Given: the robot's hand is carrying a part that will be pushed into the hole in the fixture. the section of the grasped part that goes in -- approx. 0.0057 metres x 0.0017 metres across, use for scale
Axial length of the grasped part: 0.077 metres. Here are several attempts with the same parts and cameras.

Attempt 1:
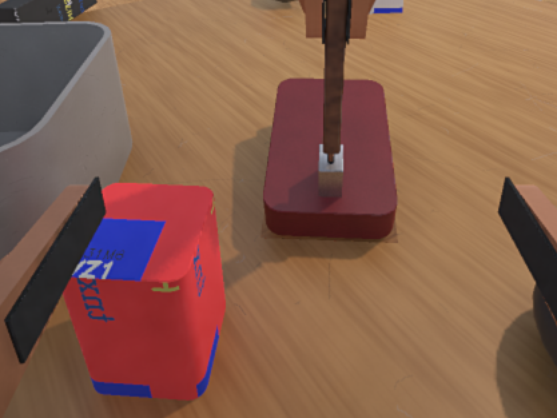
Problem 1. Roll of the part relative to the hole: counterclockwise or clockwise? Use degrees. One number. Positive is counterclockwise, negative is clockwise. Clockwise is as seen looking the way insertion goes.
0

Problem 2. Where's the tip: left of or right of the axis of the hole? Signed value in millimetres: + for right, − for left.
0

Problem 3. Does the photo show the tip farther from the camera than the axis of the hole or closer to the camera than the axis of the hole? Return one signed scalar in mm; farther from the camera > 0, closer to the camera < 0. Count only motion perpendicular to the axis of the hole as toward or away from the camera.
0

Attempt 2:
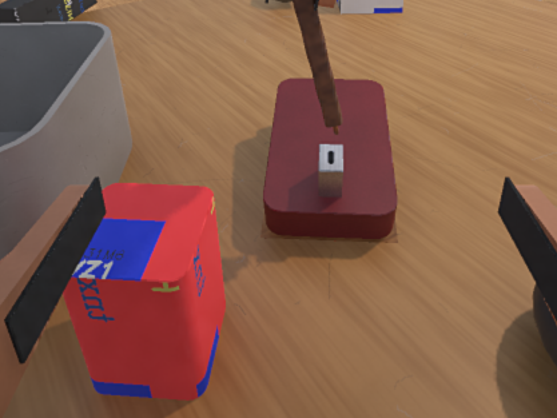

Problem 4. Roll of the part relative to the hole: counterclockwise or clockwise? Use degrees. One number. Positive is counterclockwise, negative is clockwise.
5

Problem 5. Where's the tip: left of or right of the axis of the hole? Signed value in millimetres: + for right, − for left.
2

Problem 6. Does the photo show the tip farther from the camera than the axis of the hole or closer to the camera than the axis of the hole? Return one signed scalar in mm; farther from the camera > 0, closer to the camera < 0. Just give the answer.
3

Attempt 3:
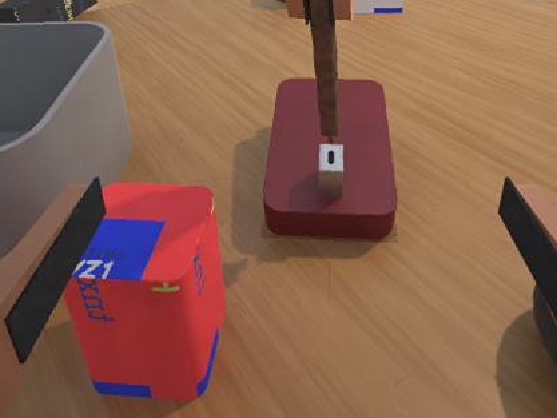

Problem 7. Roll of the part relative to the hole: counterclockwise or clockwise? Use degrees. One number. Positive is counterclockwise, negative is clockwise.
-8

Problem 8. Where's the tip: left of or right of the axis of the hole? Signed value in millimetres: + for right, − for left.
0

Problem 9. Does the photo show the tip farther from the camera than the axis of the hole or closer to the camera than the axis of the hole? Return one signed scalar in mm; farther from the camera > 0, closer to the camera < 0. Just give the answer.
0

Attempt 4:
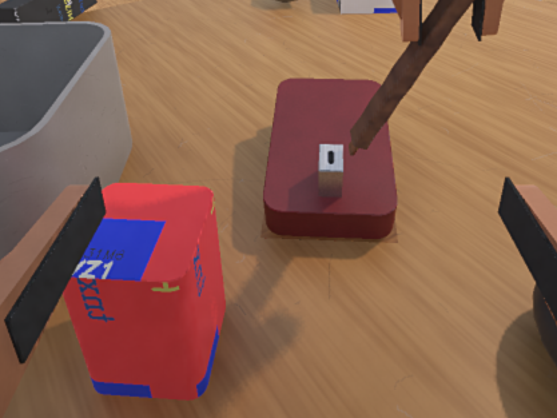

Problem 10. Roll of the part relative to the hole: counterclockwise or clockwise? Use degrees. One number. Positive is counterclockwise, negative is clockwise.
5

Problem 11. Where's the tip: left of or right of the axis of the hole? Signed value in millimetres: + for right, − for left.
7

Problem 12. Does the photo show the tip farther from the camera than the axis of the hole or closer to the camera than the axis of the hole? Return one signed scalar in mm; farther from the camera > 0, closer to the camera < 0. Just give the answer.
3

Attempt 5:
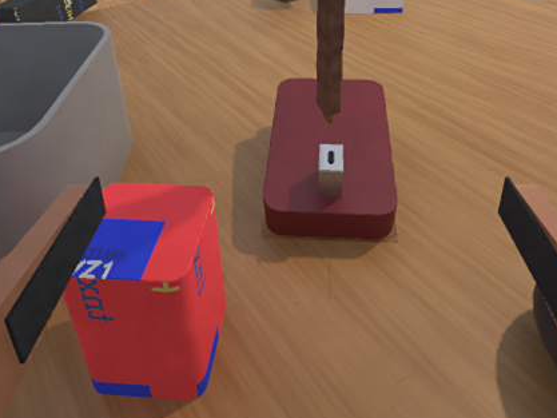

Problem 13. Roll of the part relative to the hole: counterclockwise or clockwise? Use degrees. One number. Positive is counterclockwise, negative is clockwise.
24

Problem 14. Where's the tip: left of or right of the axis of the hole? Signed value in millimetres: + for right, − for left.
-2

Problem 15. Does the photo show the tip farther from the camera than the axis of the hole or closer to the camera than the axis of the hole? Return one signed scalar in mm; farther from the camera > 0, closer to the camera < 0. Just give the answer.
1

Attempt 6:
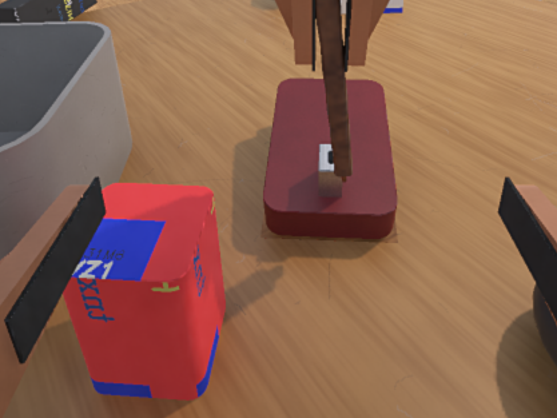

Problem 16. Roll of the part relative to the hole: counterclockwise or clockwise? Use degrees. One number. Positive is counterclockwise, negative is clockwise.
0

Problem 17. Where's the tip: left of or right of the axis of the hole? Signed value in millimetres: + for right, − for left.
5

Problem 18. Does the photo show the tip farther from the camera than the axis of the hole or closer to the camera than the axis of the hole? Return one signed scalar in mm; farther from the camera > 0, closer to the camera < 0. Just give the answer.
-9

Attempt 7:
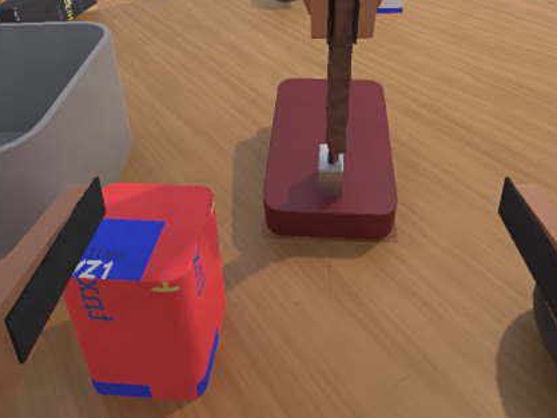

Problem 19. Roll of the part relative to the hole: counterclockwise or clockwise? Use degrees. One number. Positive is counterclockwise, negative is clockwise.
13

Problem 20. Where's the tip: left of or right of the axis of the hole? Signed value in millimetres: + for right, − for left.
2

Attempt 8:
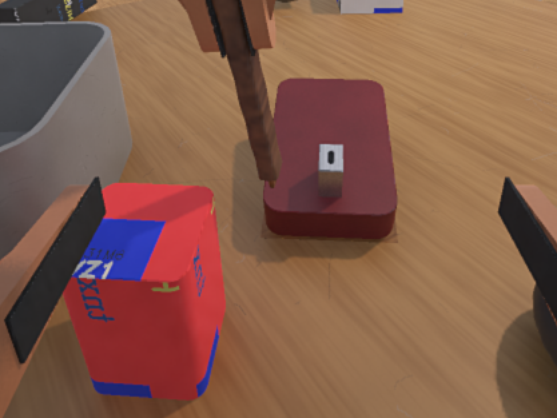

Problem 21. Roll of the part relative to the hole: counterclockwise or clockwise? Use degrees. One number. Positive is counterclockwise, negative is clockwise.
-7

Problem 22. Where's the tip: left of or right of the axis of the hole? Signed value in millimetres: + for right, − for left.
-19

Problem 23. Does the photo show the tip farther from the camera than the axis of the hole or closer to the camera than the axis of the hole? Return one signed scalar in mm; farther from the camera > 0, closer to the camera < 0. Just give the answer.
-19
